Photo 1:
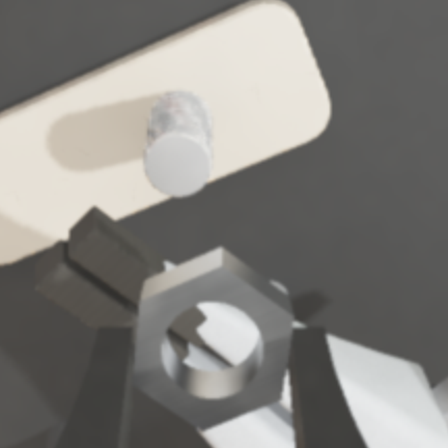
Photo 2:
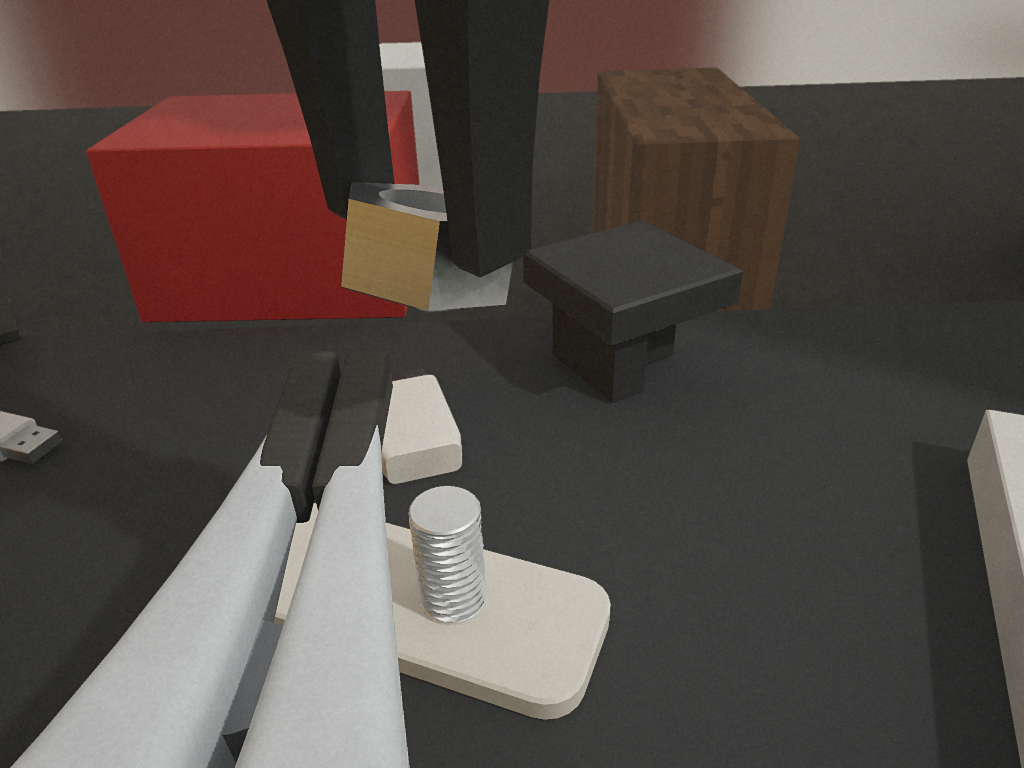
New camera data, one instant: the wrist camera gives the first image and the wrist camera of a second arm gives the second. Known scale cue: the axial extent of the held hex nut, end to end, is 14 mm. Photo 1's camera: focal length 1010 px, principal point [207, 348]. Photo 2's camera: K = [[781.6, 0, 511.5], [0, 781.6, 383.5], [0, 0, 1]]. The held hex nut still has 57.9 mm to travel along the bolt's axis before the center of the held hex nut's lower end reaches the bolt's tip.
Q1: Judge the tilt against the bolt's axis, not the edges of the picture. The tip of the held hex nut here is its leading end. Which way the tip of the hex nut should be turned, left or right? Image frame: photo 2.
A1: It should be turned to the right.
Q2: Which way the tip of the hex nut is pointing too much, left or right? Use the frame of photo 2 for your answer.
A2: It points too much to the left.
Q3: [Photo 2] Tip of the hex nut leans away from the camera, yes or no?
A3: No
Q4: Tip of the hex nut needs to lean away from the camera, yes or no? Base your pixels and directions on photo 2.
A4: Yes
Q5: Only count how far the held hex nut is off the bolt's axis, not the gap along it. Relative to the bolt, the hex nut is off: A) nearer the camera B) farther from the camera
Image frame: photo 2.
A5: A
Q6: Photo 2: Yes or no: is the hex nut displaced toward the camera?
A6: Yes
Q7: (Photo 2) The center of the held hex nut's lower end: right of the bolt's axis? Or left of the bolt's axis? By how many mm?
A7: 0 mm
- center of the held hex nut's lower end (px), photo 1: [212, 327]
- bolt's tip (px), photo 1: [177, 166]
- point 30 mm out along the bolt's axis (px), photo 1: [173, 227]
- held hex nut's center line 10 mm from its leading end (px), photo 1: [212, 344]
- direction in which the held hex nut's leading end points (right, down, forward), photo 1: [0.01, -0.32, 0.95]
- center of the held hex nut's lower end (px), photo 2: [422, 284]
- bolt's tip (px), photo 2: [444, 508]
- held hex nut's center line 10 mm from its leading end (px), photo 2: [430, 223]
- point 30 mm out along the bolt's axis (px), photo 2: [432, 392]
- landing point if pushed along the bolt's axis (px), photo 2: [447, 539]
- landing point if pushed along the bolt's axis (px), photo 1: [212, 189]
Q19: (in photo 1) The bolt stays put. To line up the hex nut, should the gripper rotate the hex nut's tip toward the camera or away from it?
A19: Rotate the tip 15° toward the camera.
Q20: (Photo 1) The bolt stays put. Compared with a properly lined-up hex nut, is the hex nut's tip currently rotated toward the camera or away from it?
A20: The tip is rotated 15° away from the camera.
